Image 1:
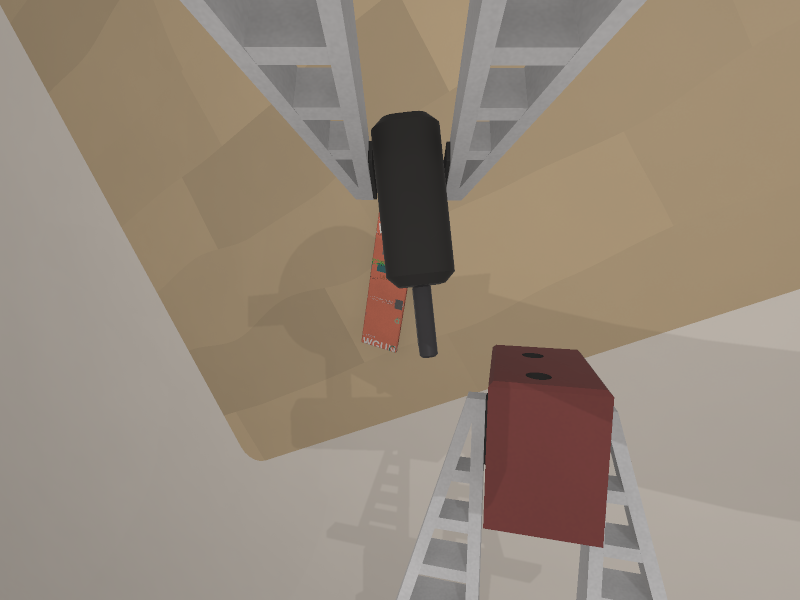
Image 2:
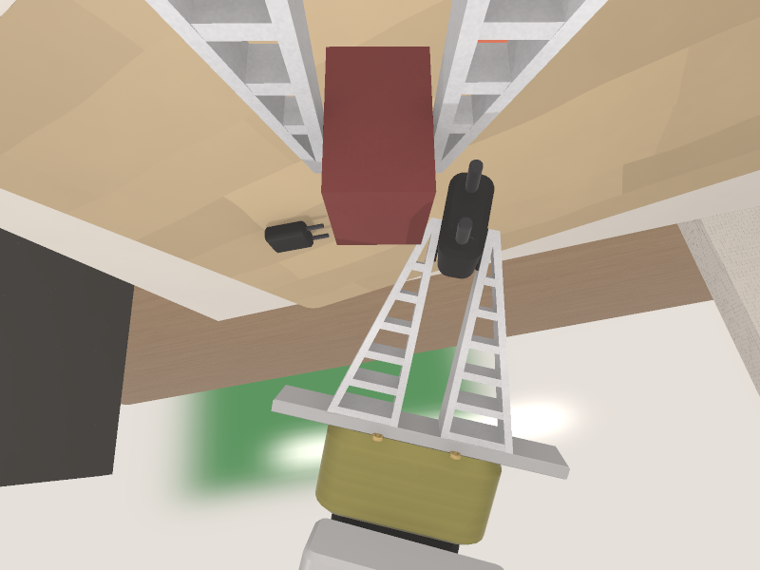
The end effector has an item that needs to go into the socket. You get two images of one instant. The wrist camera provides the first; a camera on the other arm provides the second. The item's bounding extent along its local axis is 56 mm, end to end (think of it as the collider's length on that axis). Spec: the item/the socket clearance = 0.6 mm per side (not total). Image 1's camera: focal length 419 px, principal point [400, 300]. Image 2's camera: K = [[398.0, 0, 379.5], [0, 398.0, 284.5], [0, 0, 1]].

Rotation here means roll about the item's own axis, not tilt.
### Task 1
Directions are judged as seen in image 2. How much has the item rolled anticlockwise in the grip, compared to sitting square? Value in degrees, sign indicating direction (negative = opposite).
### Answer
0
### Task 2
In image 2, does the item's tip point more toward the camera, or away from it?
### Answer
toward
